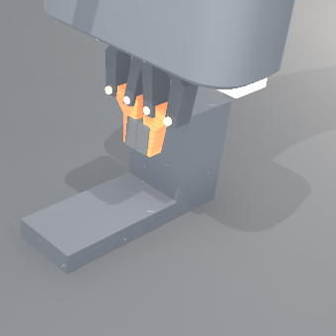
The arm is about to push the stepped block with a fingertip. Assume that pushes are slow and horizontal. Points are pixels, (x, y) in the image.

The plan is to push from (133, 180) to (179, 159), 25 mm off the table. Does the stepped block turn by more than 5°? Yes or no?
No
